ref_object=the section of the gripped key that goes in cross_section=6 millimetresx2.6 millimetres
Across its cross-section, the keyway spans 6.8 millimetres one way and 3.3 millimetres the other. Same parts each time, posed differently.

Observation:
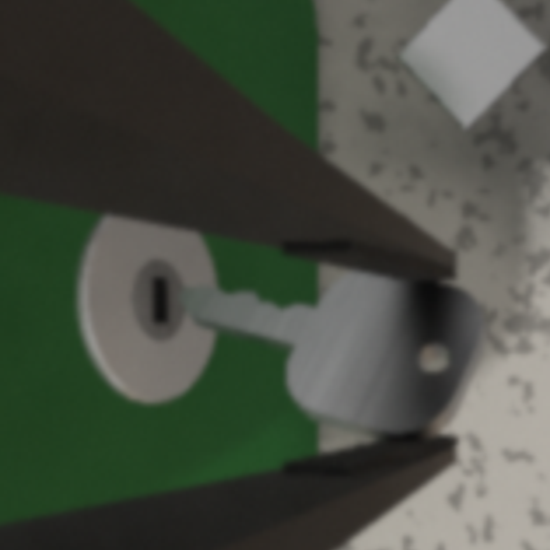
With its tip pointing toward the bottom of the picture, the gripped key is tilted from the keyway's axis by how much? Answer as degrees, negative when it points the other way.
-14
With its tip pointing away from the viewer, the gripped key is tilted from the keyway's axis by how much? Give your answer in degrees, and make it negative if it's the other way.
1
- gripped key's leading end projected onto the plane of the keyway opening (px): (126, 299)

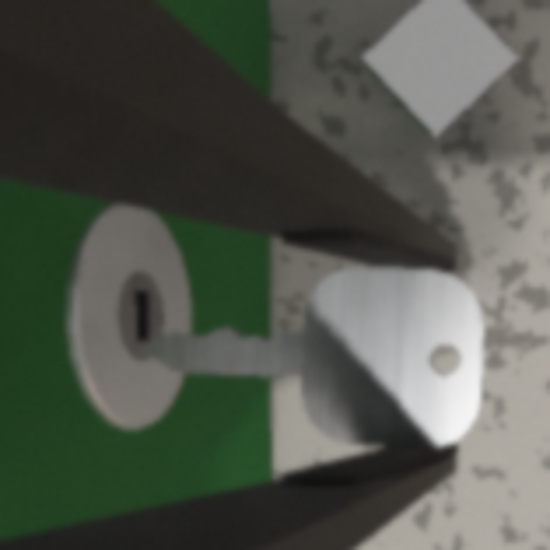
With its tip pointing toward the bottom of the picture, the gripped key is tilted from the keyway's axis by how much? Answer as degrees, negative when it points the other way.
-3
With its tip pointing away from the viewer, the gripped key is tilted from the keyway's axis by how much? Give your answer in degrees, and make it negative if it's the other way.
-3
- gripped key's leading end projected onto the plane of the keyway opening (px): (120, 346)

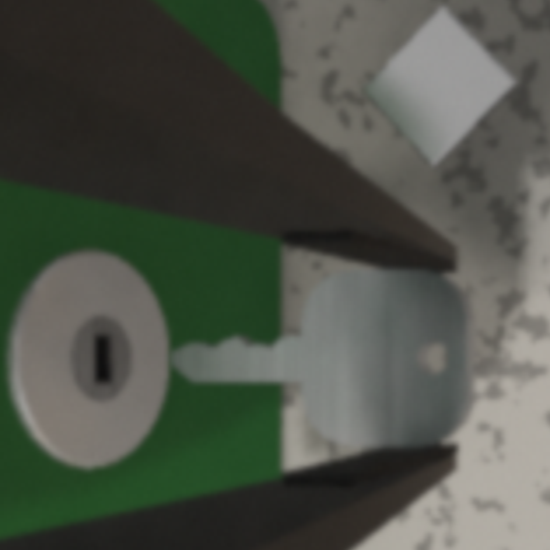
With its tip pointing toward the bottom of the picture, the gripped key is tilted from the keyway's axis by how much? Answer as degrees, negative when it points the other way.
0
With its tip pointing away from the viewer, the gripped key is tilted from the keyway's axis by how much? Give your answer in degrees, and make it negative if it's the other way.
0
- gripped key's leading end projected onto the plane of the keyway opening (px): (102, 358)

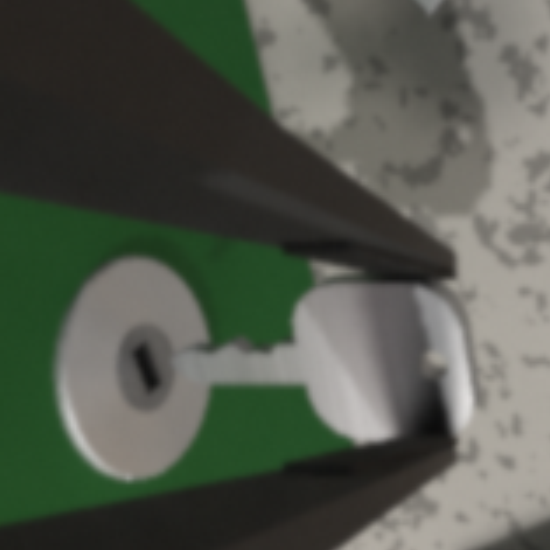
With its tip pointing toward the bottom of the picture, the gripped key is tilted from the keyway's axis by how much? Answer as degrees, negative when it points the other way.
0
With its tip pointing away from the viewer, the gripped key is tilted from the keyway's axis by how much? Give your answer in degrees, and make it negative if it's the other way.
0
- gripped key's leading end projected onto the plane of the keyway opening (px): (155, 359)

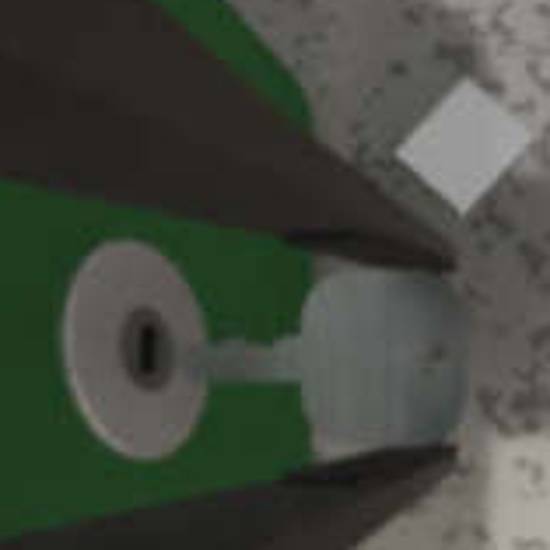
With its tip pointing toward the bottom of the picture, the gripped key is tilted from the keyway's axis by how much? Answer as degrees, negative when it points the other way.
-5
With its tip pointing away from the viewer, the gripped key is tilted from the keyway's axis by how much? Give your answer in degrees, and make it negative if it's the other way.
2
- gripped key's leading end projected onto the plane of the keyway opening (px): (149, 361)

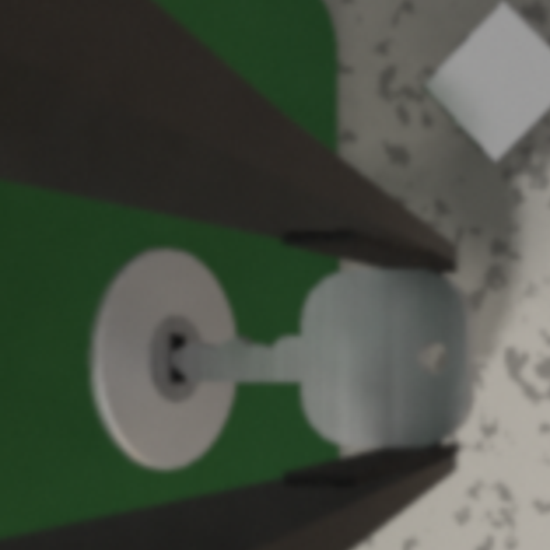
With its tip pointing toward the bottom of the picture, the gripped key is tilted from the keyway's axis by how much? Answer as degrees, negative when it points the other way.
0
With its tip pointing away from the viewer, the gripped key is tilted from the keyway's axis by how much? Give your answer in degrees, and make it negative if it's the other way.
0
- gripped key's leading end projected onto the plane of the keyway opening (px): (177, 358)
